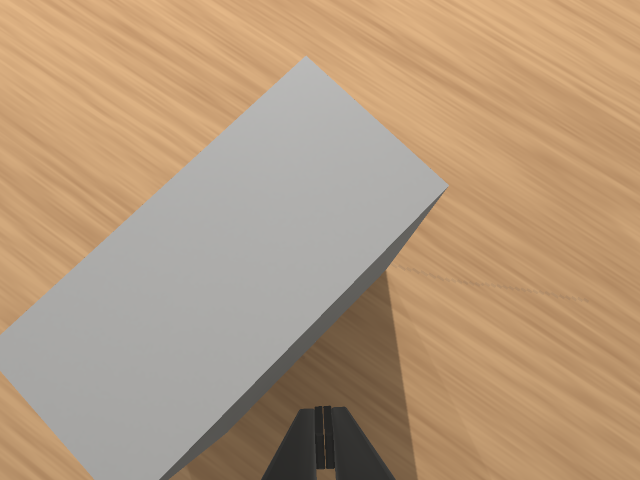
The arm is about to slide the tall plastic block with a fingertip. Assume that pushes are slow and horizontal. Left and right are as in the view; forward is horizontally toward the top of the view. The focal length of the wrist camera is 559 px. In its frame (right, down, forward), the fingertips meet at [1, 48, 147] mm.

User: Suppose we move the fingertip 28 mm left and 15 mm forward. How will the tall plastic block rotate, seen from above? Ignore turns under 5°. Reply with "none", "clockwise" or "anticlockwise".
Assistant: clockwise
